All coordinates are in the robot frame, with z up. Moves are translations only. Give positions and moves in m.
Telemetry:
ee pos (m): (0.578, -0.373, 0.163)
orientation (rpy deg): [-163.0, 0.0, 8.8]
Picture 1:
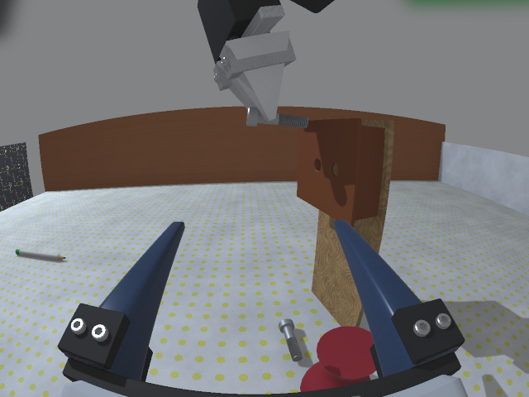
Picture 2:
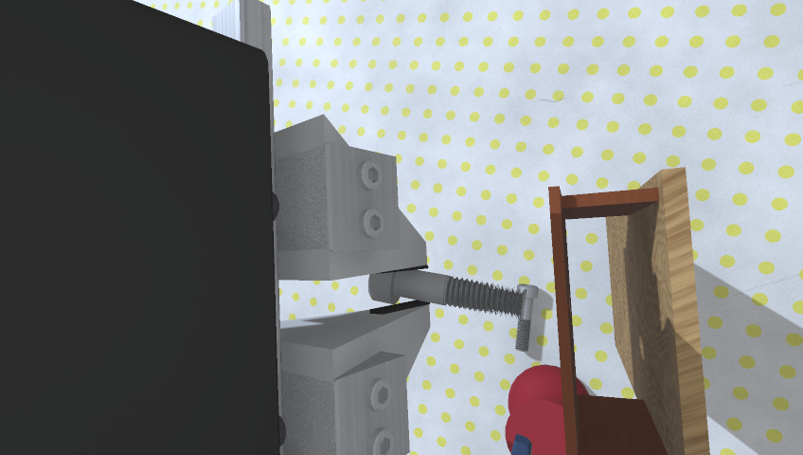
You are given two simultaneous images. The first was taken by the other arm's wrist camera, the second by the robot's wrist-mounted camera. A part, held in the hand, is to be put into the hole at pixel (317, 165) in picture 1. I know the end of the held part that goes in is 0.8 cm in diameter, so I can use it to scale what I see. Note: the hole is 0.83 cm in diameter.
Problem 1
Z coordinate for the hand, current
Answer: 0.163
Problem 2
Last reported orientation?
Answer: [-163.0, 0.0, 8.8]
